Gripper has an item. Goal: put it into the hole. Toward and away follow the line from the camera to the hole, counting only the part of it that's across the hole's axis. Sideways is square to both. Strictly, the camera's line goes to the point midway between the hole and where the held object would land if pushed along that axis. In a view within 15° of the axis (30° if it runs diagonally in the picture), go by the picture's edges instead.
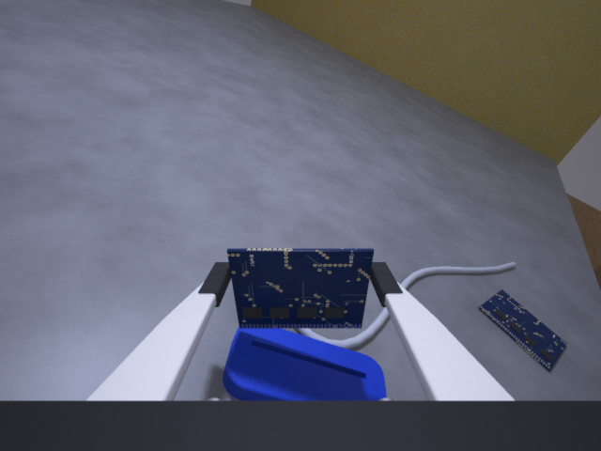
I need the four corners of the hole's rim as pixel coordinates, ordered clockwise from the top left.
[252, 339], [366, 373], [366, 378], [251, 344]
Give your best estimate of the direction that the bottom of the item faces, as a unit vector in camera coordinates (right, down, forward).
[0.00, 0.80, 0.60]
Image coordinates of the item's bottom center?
[300, 327]
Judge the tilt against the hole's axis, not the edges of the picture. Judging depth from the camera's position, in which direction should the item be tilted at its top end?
Away from the camera's position
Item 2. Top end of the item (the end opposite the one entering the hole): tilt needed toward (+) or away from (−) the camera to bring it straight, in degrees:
-10°
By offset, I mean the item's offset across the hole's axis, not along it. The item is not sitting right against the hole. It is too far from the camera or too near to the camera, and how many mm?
Too far from the camera, by 2.6 mm.
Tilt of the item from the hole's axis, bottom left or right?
right
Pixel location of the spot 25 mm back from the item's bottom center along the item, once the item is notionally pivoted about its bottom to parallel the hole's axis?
[317, 297]
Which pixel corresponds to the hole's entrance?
[310, 359]
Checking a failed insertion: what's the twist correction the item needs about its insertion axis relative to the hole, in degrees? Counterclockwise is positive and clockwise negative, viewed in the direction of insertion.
-5°
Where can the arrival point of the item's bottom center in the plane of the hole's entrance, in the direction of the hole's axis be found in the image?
[292, 342]
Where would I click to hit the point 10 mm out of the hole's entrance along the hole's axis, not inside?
[317, 348]
